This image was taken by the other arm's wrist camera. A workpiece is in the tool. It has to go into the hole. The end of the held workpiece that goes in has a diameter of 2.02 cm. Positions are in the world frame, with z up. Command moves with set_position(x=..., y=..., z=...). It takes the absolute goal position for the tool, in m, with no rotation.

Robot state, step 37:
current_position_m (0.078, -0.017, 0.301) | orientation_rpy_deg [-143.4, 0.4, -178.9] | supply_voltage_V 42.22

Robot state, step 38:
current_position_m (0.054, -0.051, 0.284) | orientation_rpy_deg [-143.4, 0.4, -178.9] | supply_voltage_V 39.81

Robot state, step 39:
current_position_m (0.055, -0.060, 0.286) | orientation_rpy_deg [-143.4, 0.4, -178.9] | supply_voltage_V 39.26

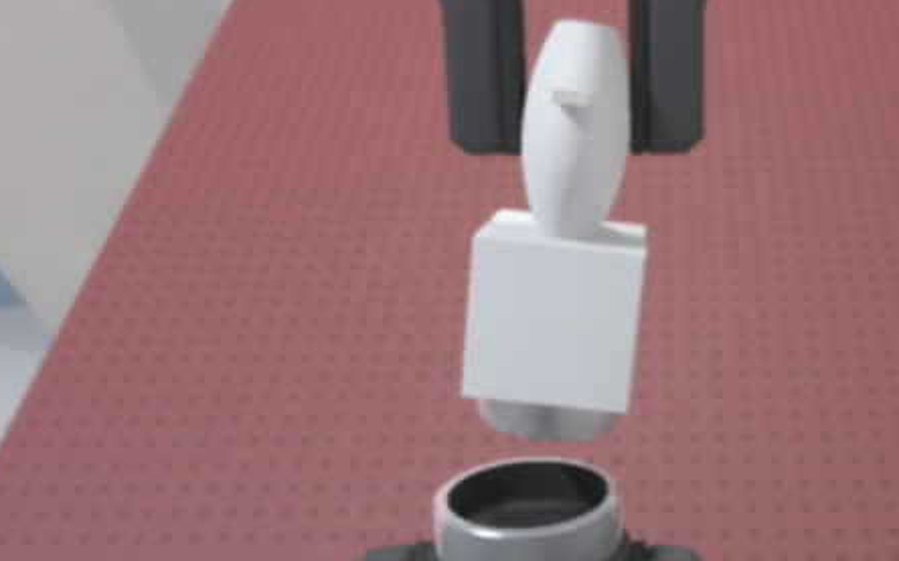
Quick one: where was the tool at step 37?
(0.078, -0.017, 0.301)
